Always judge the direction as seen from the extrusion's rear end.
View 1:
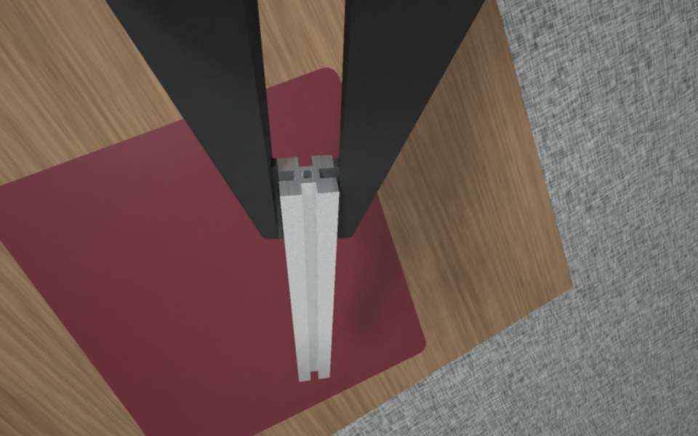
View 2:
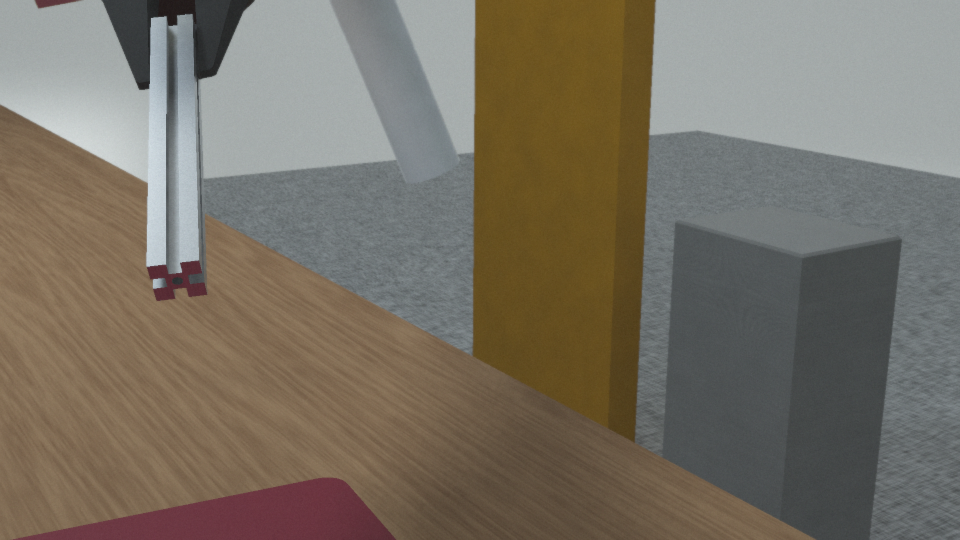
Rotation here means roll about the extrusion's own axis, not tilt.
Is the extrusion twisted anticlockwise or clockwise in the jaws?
anticlockwise
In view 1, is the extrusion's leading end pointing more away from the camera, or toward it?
away
